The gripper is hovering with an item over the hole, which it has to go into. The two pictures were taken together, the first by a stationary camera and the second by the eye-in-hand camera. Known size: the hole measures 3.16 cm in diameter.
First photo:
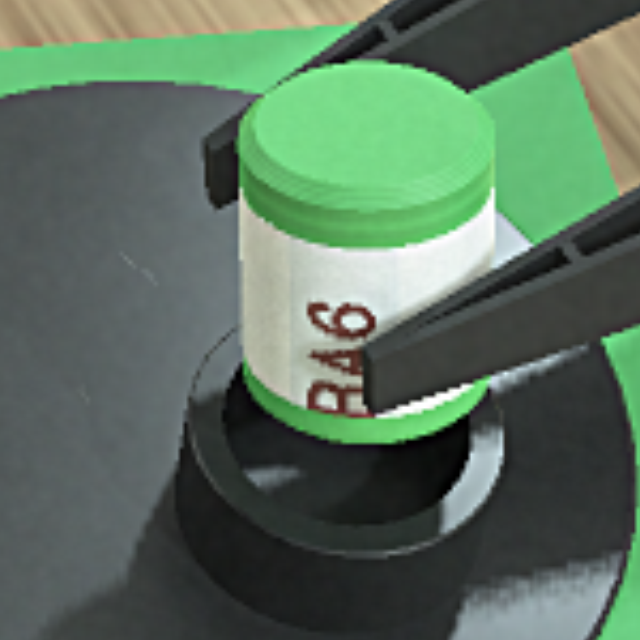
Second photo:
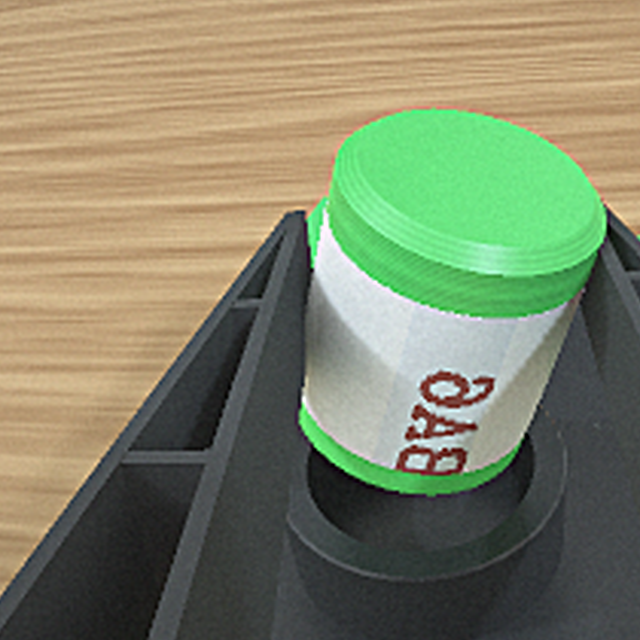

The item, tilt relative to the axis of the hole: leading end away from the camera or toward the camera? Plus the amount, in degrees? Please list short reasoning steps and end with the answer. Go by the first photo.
Leading end at (366, 377)
30 mm back along its center line: (366, 178)
If it were straight, that would be at (401, 221)
The difference has a component of 40.7 px away from the camera
At about 6.28 px/mm, that's 40.7 / 6.28 = 6.5 mm
Its top leans asin(6.5 / 30) = 13° that way, so its leading end points toward the camera
So: Toward, 13 deg
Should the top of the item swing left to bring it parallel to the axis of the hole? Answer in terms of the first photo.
No
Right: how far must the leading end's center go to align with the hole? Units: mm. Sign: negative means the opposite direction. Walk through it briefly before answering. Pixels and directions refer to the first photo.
Leading end at (366, 377), hole at (347, 423)
Gap along the axis ≈ 10.3 mm
Pushed straight in, it lands at (355, 428)
Its miss has a component of 9.2 px right
Scale that way ≈ 8.0 px/mm
Offset = 9.2 / 8.0 = 1.2 mm
So: -1.2
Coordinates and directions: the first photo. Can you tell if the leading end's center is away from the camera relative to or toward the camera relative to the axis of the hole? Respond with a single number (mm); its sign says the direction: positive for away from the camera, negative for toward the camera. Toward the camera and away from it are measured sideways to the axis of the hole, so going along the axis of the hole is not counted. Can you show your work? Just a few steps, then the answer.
The first photo: leading end at (366, 377), hole at (347, 423)
The second photo: leading end at (406, 412), hole at (420, 461)
Let g be the gap along the axis, d the offset away from the first photo's camera, and s the offset to the right in the first photo
s ≈ 1.1 mm
In the first photo it looks 6.1 mm out along the axis: 0.62 g + 0.78 d = 6.1
In the second photo it looks 6.5 mm out along the axis: 0.67 g - 0.53 d - 0.52 s = 6.5
Solving: g = 10.3 mm, d = -0.3 mm
So: -0.3
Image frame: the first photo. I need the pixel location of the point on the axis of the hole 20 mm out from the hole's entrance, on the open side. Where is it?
(369, 324)
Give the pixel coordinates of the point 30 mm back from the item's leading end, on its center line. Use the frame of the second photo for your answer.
(460, 231)
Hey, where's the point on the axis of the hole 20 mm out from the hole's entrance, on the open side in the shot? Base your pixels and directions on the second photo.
(408, 355)
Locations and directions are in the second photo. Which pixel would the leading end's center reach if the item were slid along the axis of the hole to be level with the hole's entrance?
(412, 464)
